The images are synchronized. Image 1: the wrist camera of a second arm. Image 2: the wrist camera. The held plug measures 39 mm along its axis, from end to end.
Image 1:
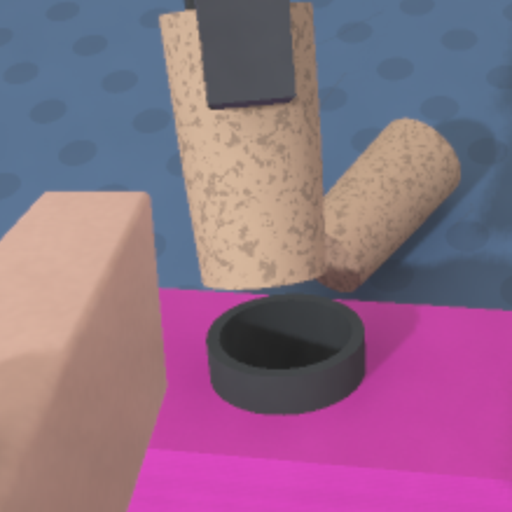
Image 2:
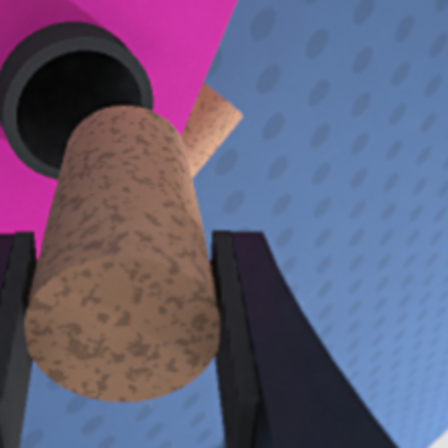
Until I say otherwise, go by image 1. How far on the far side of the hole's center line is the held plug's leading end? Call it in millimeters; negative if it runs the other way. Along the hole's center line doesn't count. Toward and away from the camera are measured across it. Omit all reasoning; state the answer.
-3.9
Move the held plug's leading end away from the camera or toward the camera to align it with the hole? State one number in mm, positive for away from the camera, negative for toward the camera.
+3.9
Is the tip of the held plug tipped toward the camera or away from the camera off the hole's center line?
Toward
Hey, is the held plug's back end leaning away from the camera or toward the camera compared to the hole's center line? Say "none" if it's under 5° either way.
Away
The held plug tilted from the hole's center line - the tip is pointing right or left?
Right
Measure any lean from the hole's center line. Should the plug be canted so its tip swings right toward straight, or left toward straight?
Left
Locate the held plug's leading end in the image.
(265, 276)
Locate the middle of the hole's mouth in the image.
(285, 332)
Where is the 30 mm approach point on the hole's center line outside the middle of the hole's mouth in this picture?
(273, 158)
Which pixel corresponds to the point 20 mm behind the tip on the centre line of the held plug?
(250, 143)
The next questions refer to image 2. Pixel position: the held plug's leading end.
(126, 161)
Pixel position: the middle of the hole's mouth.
(80, 113)
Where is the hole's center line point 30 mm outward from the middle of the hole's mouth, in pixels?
(140, 208)
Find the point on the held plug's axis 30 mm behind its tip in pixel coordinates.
(123, 283)
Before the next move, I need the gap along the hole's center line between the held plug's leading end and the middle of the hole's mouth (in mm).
12.6 mm
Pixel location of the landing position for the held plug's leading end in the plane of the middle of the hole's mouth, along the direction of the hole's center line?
(102, 126)
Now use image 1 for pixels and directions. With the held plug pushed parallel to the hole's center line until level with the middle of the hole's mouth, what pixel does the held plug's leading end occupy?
(270, 346)
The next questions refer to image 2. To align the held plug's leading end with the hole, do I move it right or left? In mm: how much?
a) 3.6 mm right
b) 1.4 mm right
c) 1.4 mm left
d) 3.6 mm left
d
